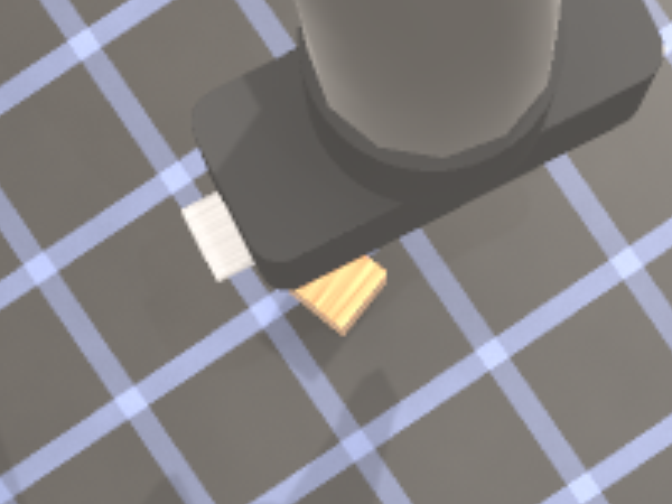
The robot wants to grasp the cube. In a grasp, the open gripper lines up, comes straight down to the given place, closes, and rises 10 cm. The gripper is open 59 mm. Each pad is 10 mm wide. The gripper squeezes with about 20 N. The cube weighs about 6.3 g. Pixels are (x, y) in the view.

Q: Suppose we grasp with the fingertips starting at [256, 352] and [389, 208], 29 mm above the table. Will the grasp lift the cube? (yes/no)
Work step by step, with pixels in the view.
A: Way in: clear.
Between the pads: nothing. They close 7 mm short of it.
Answer: no
